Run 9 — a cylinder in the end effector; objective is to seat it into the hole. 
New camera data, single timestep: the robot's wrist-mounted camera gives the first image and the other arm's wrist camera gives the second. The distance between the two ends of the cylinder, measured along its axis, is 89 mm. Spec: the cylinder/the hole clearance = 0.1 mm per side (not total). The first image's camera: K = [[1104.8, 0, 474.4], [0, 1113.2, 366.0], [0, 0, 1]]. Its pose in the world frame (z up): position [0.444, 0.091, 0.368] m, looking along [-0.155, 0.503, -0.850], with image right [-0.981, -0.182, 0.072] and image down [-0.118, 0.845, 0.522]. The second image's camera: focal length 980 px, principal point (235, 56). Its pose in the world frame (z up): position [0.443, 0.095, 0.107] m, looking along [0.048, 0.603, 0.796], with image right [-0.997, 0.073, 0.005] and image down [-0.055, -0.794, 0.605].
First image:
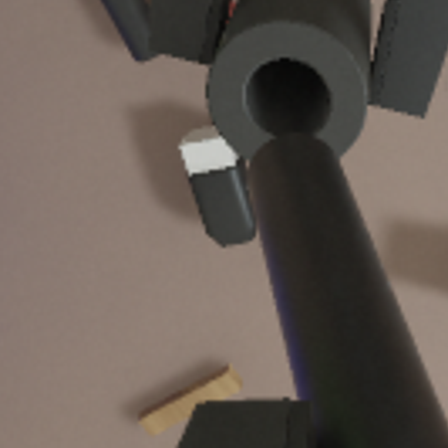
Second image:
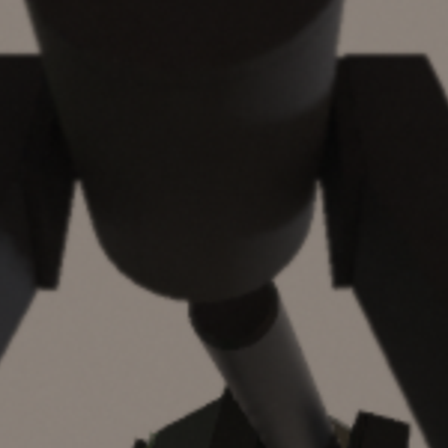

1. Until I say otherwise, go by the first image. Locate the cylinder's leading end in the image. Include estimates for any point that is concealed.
(294, 175)

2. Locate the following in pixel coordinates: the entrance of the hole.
(287, 100)

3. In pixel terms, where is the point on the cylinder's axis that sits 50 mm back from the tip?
(362, 387)

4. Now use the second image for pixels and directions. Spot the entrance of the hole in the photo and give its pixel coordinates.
(202, 196)

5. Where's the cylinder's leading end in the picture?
(232, 301)

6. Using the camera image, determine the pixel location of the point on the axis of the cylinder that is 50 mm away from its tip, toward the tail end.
(291, 419)

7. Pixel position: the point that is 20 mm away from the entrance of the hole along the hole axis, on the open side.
(207, 266)

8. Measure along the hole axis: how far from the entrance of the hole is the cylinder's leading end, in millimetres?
28.7 mm

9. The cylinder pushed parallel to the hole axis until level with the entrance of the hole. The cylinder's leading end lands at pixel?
(229, 208)

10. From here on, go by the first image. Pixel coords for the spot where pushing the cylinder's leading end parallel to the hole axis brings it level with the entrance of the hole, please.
(308, 95)

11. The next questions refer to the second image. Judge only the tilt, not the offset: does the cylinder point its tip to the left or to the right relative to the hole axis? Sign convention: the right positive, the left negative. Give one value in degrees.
-11.0

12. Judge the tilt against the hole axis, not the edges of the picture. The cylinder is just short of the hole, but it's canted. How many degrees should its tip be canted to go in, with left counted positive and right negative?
-11.0°

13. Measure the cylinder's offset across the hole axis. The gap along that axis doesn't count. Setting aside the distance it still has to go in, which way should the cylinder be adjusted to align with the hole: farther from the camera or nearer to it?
Farther

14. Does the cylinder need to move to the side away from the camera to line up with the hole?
Yes

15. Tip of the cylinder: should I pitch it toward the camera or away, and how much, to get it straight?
Toward, 4.2°

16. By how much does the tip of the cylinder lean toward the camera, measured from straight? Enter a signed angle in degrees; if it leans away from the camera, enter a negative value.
-4.2°

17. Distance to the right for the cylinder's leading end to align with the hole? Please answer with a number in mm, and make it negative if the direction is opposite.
-2.9

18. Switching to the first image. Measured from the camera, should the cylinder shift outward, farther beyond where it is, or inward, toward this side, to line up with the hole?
Outward

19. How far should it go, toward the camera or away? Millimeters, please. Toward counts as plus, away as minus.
-1.5 mm
